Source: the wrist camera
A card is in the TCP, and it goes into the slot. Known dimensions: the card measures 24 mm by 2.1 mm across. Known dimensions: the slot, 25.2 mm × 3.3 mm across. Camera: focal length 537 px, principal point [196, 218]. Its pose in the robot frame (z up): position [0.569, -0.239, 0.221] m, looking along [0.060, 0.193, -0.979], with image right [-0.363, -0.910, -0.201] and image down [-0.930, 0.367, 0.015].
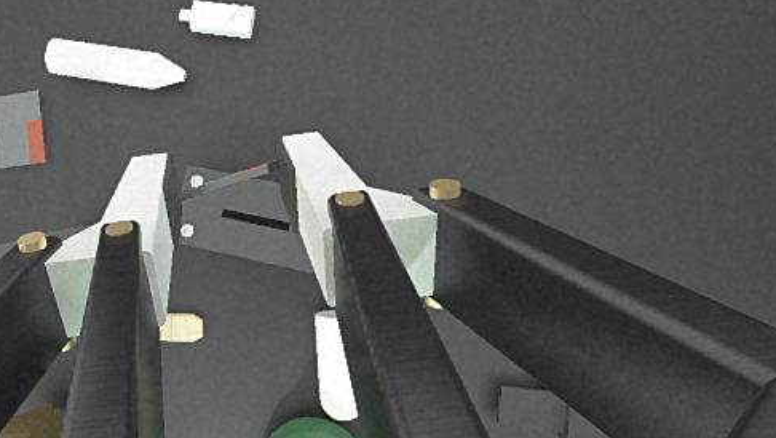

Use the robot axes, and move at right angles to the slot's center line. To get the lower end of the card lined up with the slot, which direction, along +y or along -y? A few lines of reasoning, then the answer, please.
Move right ≈ -3.1 mm, along [-0.37, -0.93, 0.00]
Move toward the bottom of the picture ≈ 14.3 mm, along [-0.93, 0.37, 0.00]
y: -3.1 × -0.93 + 14.3 × 0.37 = 8.2 mm
Answer: +y
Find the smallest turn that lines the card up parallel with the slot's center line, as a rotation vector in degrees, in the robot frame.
[11, 6, 0]
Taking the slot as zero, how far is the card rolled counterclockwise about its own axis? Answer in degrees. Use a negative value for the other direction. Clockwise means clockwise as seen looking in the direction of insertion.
+28
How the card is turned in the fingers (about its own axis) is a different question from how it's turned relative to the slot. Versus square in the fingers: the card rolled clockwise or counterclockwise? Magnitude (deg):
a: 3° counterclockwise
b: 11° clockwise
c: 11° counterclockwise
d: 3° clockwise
c
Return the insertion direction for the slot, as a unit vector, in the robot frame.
[0.00, 0.00, -1.00]
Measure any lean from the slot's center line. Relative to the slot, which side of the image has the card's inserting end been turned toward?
Right
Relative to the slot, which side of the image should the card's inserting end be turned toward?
Left
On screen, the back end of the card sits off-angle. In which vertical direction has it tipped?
Down
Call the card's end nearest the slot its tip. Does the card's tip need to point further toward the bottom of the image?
Yes
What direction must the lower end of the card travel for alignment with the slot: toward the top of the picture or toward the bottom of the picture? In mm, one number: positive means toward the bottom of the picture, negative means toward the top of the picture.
+14.3
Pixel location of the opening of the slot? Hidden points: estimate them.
[255, 219]
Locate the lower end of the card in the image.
[251, 171]
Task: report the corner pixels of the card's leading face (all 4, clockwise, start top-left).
[211, 180], [290, 154], [293, 162], [213, 187]
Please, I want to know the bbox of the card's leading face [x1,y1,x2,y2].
[211, 154, 293, 187]
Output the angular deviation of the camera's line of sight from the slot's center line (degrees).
5°
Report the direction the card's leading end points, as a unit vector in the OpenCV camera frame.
[0.33, -0.17, 0.93]
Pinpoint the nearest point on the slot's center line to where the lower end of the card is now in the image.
[240, 222]
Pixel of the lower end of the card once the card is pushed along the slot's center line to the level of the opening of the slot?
[263, 180]
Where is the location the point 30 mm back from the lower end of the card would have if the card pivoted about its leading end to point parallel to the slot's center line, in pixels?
[237, 162]
